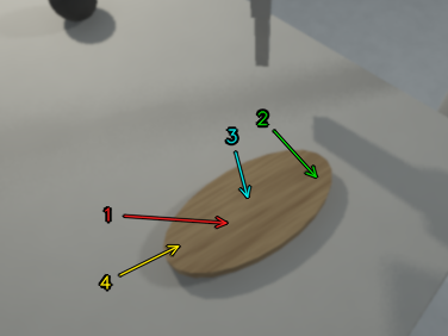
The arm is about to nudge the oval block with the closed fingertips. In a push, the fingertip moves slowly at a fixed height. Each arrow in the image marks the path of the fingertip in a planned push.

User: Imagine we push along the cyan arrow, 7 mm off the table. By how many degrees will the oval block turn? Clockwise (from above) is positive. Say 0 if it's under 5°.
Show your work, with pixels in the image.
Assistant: The push goes from (235, 152) to (247, 197).
In the image, it goes mostly down.
The center of mass is at (252, 209).
The push's line passes through the center of mass.
Pushing down, through the center of mass, slides it with almost no turn.
Answer: 0
